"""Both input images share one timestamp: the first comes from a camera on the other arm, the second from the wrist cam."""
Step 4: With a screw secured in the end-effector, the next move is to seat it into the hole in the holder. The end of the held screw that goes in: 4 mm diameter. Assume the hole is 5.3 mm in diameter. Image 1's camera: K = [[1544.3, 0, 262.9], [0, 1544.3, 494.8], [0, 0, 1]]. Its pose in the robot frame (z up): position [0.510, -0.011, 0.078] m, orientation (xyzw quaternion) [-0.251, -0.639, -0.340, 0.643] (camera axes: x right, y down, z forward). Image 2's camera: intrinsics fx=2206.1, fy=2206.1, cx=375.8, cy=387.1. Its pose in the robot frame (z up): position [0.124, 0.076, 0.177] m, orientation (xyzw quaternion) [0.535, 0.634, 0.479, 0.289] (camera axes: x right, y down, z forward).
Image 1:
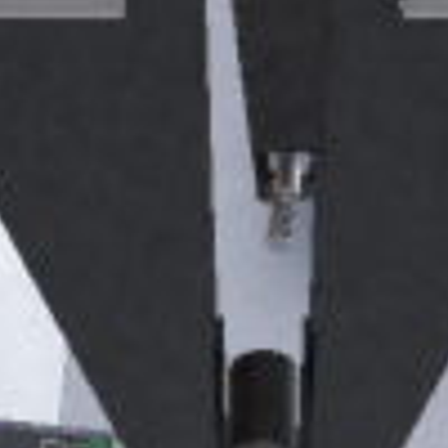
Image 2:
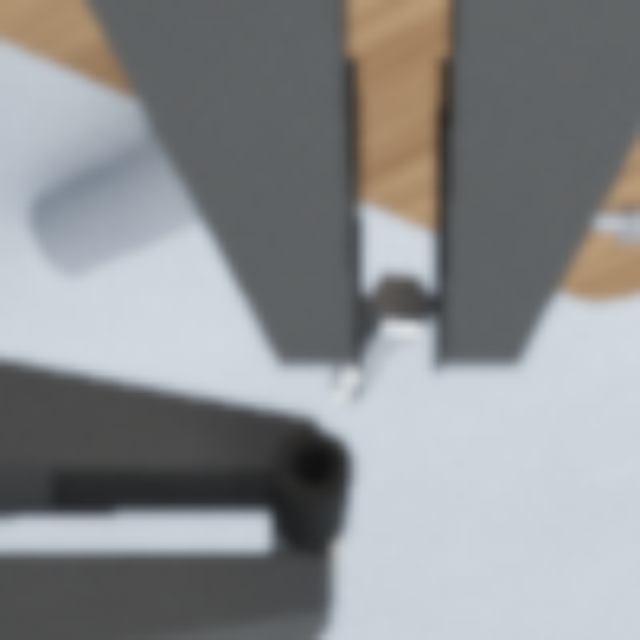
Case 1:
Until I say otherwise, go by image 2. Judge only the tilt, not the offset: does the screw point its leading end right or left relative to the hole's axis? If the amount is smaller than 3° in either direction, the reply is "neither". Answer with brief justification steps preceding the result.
Leading end at (346, 388)
20 mm back along its center line: (393, 313)
If it were straight, that would be at (357, 295)
The difference has a component of 37.9 px right
At about 10.31 px/mm, that's 37.9 / 10.31 = 3.7 mm
Its tail end leans asin(3.7 / 20) = 11° that way, so its leading end points left
So: left
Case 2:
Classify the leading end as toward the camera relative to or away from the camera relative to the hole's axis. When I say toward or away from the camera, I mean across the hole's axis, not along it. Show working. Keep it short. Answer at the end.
Image 2: leading end at (346, 388), hole at (314, 465)
Image 1: leading end at (278, 244), hole at (263, 368)
Let g be the gap along the axis, d the offset away from image 2's camera, and s the offset to the right in image 2
s ≈ 2.6 mm
In image 2 it looks 8.4 mm out along the axis: 0.42 g + 0.91 d - 0.01 s = 8.4
In image 1 it looks 18.8 mm out along the axis: 0.83 g - 0.07 d - 0.55 s = 18.8
Solving: g = 24.2 mm, d = -1.9 mm
So: toward
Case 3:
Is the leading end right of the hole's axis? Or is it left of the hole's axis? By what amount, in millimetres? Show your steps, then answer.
Leading end at (346, 388), hole at (314, 465)
Gap along the axis ≈ 24.3 mm
Pushed straight in, it lands at (335, 483)
Its miss has a component of 22.9 px right
Scale that way ≈ 8.69 px/mm
Offset = 22.9 / 8.69 = 2.6 mm
So: right, 2.6 mm
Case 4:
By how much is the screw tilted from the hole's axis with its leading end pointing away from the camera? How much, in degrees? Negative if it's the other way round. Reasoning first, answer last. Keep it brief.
Leading end at (346, 388)
20 mm back along its center line: (393, 313)
If it were straight, that would be at (357, 295)
The difference has a component of 12.5 px toward the camera
At about 9.0 px/mm, that's 12.5 / 9.0 = 1.4 mm
Its tail end leans asin(1.4 / 20) = 4° that way, so its leading end points away from the camera
So: 4
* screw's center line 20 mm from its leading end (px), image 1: (289, 161)
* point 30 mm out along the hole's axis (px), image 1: (262, 205)
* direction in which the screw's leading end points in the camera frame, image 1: [-0.09, 0.77, -0.63]
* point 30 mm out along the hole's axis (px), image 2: (326, 342)
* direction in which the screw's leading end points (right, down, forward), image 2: [-0.24, 0.36, 0.90]
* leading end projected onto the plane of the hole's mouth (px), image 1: (279, 377)
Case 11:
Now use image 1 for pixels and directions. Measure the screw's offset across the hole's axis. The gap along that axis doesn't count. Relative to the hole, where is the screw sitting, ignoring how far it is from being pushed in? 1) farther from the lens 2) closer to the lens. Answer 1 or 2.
1
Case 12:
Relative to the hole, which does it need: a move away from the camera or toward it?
toward
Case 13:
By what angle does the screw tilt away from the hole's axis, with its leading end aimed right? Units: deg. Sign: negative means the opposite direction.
-5
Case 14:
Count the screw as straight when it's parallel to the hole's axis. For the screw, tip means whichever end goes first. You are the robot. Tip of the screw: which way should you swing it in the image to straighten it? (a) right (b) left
a
